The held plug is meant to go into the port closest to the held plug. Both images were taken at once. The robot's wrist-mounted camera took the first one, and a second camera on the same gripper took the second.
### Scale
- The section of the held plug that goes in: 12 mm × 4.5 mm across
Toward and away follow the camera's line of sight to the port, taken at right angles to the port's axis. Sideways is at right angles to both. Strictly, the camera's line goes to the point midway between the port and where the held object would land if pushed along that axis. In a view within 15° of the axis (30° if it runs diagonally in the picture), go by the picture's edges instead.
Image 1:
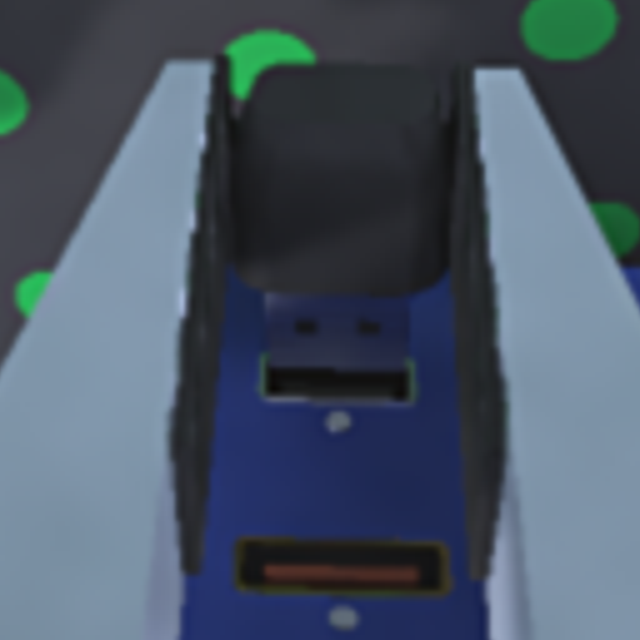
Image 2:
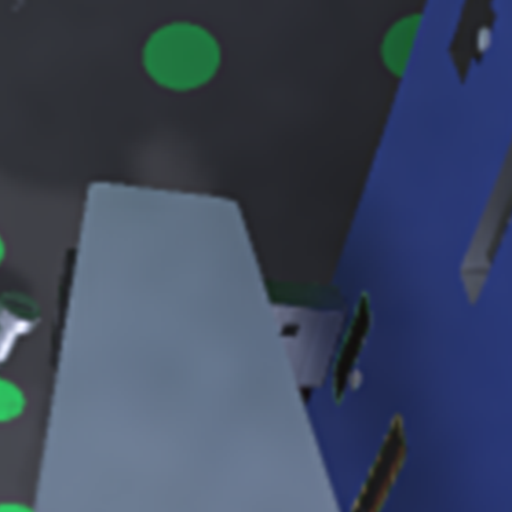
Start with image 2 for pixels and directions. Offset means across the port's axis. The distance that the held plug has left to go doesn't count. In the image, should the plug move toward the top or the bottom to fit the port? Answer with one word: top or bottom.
bottom
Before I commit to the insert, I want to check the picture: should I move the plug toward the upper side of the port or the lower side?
Move it toward the lower side in the picture.
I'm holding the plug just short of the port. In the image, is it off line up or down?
up
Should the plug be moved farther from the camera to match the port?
No
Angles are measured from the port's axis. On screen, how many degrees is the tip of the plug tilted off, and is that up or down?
2°, up
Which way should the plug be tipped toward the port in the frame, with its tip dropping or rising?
dropping
